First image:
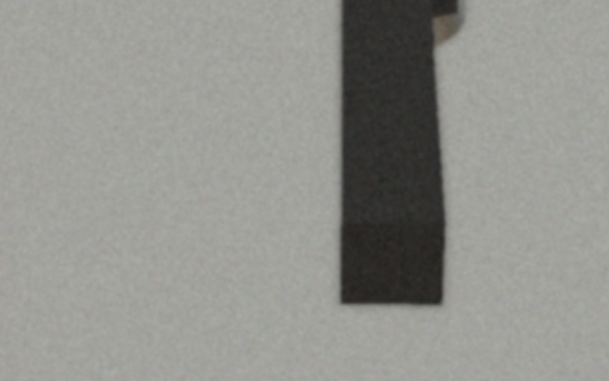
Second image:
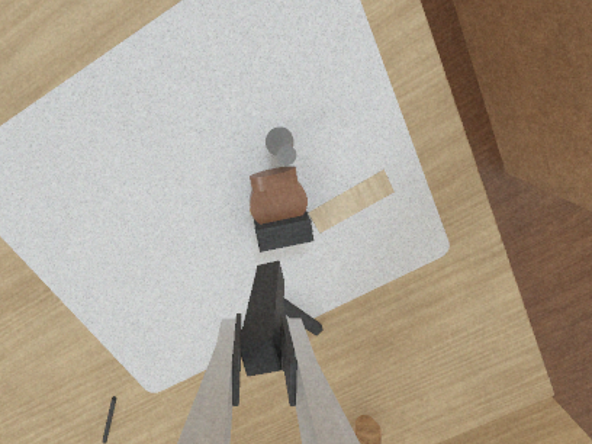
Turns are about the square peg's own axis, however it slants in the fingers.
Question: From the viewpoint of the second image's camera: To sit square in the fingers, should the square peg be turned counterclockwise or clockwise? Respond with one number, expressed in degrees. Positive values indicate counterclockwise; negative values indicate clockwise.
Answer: -15

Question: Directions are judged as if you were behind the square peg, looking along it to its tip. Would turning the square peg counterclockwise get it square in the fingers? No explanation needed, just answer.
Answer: no

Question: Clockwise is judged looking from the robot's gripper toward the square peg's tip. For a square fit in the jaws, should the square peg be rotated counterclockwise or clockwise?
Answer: clockwise

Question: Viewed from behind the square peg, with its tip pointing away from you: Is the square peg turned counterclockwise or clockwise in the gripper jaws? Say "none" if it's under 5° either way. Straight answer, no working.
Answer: counterclockwise
